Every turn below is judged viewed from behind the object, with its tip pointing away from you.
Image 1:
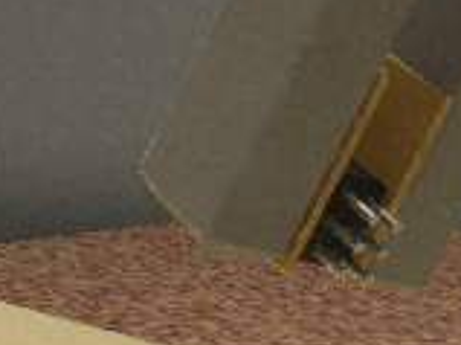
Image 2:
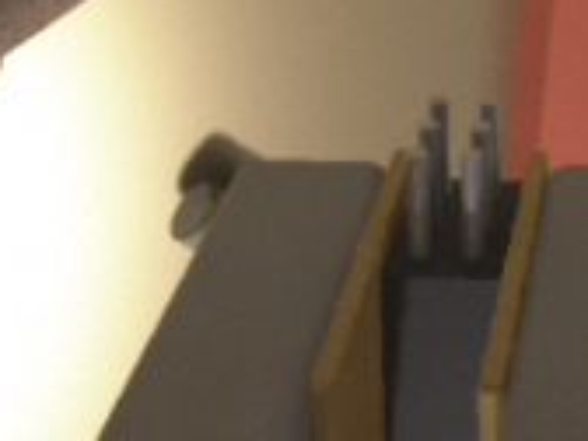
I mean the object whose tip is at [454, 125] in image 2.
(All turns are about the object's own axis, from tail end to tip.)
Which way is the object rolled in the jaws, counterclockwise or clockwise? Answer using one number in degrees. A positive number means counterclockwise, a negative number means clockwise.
+2
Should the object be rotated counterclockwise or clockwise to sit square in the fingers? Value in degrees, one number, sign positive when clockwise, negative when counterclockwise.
+2
